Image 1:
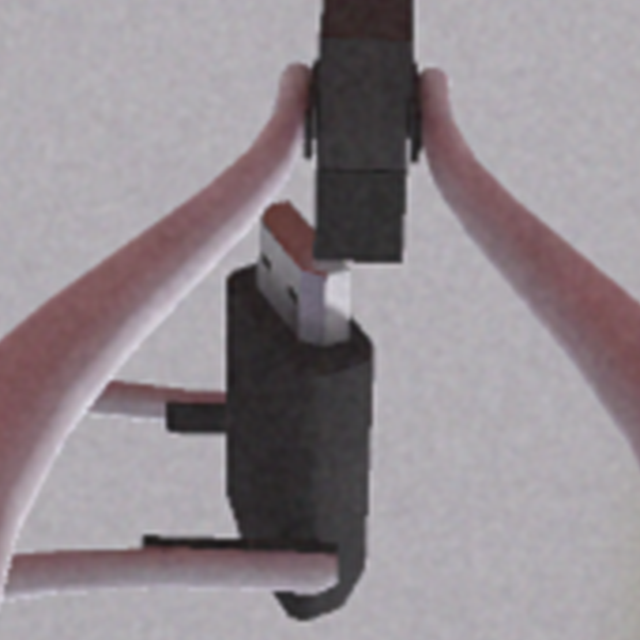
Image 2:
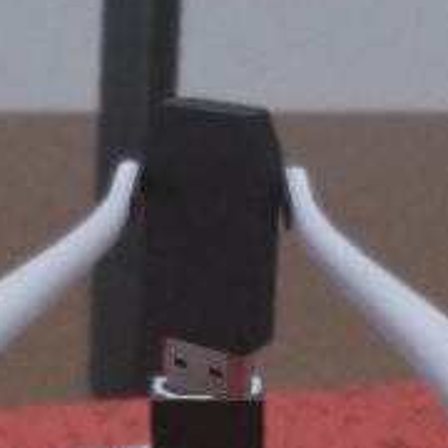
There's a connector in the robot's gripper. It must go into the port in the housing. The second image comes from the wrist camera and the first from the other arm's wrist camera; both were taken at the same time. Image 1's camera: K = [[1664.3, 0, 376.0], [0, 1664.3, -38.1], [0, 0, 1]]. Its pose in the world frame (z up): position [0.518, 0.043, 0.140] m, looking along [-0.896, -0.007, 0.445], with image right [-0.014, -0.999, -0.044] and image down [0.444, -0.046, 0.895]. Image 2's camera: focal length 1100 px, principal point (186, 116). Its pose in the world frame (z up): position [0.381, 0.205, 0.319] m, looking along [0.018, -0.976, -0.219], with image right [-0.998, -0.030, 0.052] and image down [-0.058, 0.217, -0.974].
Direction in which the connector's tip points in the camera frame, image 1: [0.03, -0.91, -0.42]
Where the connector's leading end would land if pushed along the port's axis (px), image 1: (299, 212)
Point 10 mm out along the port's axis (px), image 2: (206, 329)
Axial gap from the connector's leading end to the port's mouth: 3 mm
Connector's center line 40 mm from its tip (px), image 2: (212, 136)
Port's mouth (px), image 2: (207, 388)
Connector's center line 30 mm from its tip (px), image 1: (295, 466)
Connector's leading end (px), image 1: (299, 237)

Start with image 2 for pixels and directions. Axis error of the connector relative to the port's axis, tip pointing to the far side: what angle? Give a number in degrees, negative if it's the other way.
0
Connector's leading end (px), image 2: (204, 388)

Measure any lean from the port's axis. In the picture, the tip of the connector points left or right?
left

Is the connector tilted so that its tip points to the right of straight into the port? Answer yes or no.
no
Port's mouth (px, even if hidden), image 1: (359, 213)

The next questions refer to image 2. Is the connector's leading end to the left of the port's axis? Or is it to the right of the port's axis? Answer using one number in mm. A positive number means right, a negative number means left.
0

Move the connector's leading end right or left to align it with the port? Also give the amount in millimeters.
0 mm
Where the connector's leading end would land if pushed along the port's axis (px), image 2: (205, 405)

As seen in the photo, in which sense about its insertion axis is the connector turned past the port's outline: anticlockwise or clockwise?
clockwise

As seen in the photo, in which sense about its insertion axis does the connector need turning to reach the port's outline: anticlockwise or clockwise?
anticlockwise

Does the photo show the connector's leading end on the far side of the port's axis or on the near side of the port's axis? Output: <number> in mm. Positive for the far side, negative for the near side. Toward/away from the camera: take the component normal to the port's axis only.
-6

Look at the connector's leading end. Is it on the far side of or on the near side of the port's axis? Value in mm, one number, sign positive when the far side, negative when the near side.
-6
